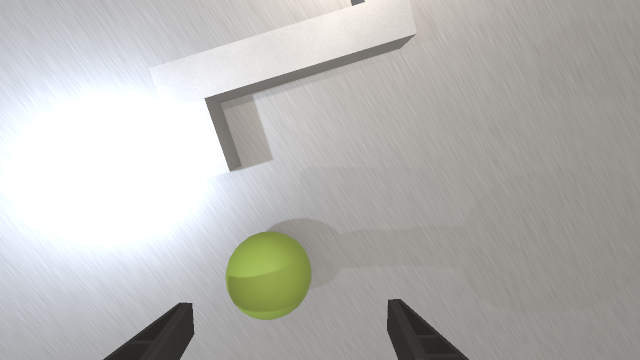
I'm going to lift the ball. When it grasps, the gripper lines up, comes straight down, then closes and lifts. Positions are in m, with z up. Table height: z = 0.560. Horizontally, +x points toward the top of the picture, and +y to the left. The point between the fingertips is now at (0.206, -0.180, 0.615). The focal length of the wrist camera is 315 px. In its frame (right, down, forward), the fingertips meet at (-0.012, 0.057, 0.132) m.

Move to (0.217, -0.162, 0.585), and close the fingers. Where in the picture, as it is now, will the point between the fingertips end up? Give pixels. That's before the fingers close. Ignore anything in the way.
(257, 262)

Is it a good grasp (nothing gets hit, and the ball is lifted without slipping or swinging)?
Yes.

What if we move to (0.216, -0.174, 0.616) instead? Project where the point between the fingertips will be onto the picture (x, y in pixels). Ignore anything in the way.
(274, 295)

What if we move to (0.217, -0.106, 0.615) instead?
(108, 294)
